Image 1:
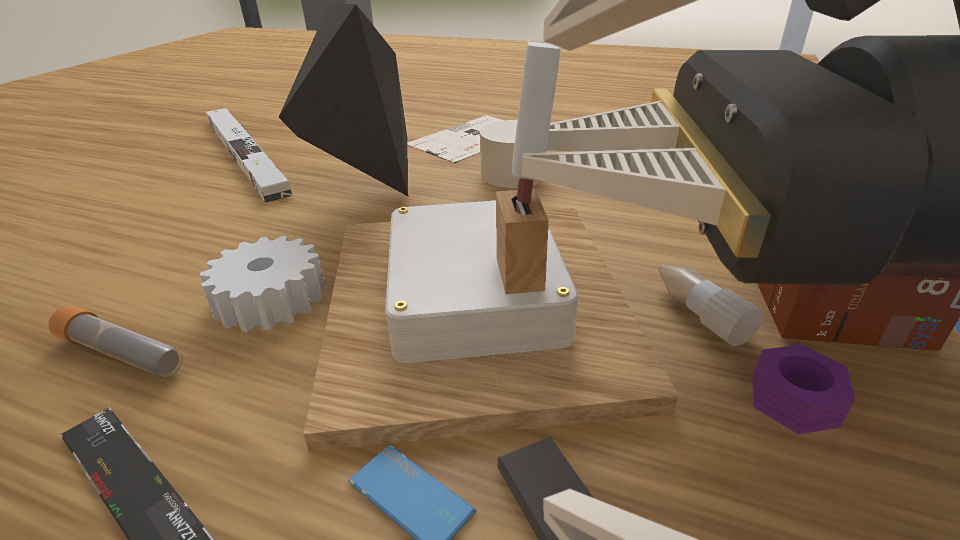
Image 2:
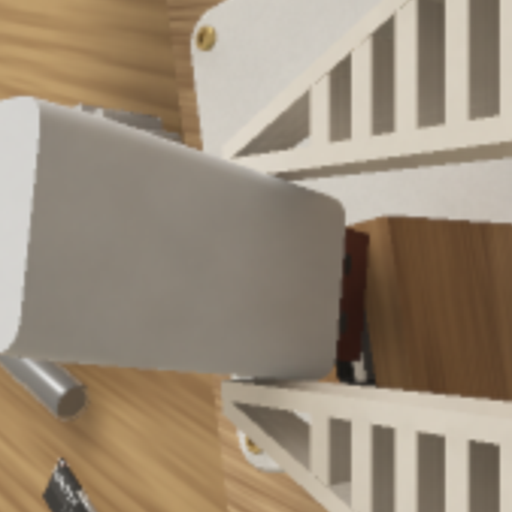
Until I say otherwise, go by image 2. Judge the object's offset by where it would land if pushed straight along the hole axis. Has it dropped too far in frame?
No
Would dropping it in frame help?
Yes
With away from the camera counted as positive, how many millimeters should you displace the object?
1.0 mm
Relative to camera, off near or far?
Near
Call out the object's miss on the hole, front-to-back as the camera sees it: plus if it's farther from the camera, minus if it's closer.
-1.0 mm
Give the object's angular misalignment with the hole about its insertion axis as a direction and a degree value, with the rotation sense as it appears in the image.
clockwise 9.8 deg
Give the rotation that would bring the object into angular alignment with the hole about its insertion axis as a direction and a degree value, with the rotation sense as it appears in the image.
anticlockwise 9.8 deg
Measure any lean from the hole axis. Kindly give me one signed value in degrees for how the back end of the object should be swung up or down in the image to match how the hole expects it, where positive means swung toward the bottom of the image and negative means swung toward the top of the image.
+6.7°
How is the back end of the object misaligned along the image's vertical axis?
Tilted up
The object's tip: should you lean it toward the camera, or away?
toward
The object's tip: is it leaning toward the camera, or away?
away
